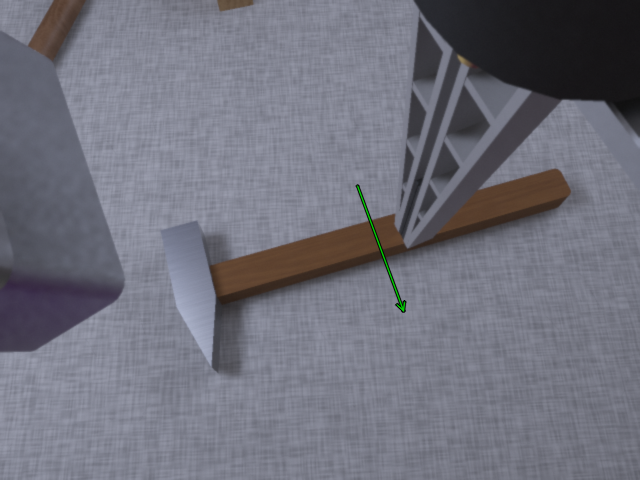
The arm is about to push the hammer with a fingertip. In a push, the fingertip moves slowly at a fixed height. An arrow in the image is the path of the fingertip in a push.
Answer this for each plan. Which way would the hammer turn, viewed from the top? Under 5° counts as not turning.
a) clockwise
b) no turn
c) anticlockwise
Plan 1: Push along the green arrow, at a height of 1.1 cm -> a
